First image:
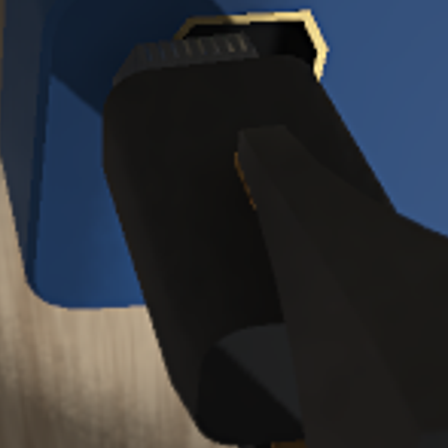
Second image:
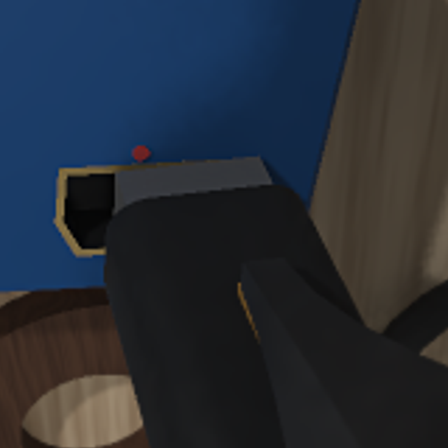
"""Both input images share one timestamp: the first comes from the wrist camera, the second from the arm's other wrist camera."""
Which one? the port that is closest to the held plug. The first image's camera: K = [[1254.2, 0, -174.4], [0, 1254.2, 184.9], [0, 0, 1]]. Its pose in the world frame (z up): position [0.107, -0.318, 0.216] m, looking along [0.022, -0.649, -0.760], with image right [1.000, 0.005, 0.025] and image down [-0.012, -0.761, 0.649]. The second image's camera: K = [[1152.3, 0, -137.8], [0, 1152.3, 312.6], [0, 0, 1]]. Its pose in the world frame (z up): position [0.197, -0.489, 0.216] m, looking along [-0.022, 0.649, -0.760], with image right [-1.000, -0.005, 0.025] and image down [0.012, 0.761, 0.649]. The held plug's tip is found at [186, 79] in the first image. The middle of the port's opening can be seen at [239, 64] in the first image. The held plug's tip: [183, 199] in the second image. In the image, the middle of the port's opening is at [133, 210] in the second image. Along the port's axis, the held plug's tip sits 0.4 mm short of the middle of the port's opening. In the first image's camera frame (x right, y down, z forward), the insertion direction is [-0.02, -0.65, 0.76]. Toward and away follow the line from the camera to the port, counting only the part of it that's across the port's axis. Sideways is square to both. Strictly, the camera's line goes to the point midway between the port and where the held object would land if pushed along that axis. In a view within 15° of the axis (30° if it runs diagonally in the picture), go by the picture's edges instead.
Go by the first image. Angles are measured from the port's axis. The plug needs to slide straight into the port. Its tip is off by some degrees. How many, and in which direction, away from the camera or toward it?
2 degrees, away from the camera.
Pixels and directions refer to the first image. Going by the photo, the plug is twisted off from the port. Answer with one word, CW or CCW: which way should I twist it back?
CW
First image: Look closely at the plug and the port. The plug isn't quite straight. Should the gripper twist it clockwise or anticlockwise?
clockwise
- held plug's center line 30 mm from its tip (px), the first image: [260, 245]
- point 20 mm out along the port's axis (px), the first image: [291, 173]
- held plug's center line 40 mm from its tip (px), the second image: [275, 437]
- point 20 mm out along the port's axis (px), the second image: [168, 310]
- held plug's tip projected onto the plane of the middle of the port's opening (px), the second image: [182, 198]
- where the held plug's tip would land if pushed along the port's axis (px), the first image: [185, 77]
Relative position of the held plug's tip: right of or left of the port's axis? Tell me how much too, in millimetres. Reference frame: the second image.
right, 6.2 mm
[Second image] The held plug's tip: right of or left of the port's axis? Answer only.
right
